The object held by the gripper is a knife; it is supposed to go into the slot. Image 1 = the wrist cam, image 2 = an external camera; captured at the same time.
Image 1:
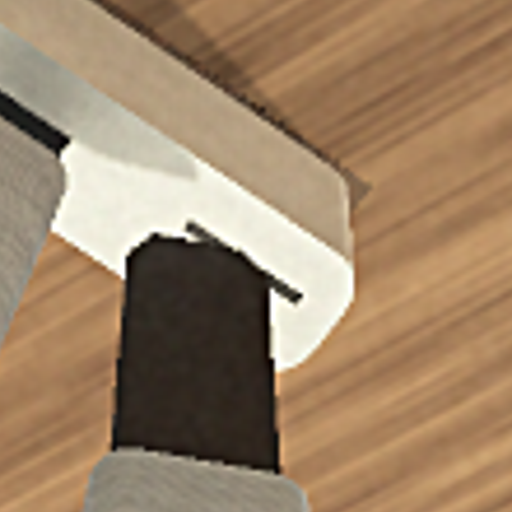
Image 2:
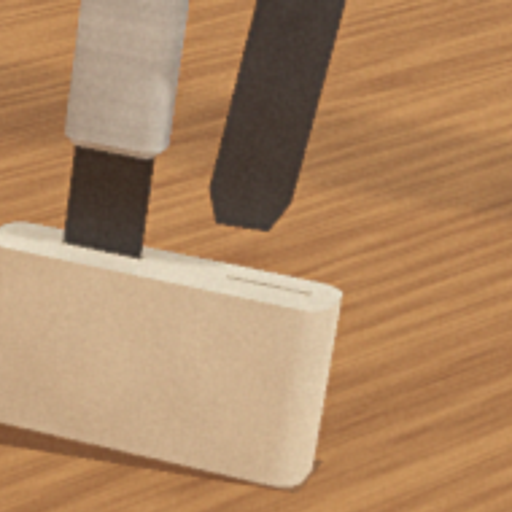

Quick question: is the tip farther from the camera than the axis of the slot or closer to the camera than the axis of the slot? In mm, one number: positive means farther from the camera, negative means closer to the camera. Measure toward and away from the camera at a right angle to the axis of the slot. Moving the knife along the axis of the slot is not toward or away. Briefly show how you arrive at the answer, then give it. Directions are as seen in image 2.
Image 2: tip at (241, 227), slot at (268, 285)
Image 1: tip at (197, 242), slot at (243, 262)
Let g be the gap along the axis, d the offset away from image 2's camera, and s the offset to the right in image 2
s ≈ -8.1 mm
In image 2 it looks 12.1 mm out along the axis: 0.95 g + 0.31 d = 12.1
In image 1 it looks -2.1 mm out along the axis: 0.34 g - 0.9 d + 0.27 s = -2.1
Solving: g = 11.4 mm, d = 4.2 mm
=> 4.2
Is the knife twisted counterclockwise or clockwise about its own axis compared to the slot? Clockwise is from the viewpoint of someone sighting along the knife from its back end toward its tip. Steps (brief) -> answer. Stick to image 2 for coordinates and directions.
Across its tip, its midline runs from (215, 223) to (268, 231)
Matched to the slot, that would run from (216, 219) to (267, 235)
So it's rolled about 22° counterclockwise
=> Counterclockwise
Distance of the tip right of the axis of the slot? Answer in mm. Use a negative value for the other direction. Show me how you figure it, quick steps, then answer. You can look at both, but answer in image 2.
Tip at (241, 227), slot at (268, 285)
Gap along the axis ≈ 11.4 mm
Pushed straight in, it lands at (234, 274)
Its miss has a component of 35.4 px left
Scale that way ≈ 4.4 px/mm
Offset = 35.4 / 4.4 = 8.0 mm
=> -8.0
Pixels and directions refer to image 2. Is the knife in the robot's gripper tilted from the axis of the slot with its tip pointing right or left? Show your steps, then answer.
Tip at (241, 227)
50 mm back along its center line: (295, 21)
If it were straight, that would be at (275, 12)
The difference has a component of 21.7 px right
At about 4.58 px/mm, that's 21.7 / 4.58 = 4.7 mm
Its back end leans asin(4.7 / 50) = 5° that way, so its tip points left
=> Left
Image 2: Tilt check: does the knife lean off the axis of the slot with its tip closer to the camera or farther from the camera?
Farther
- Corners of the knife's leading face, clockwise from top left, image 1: (154, 232), (242, 249), (241, 252), (153, 235)
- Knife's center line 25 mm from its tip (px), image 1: (196, 331)
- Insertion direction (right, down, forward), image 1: [0.02, -0.32, 0.95]
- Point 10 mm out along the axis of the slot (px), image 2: (275, 243)
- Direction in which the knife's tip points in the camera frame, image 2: [-0.14, 0.83, 0.54]
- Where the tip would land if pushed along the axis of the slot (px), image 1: (202, 216)
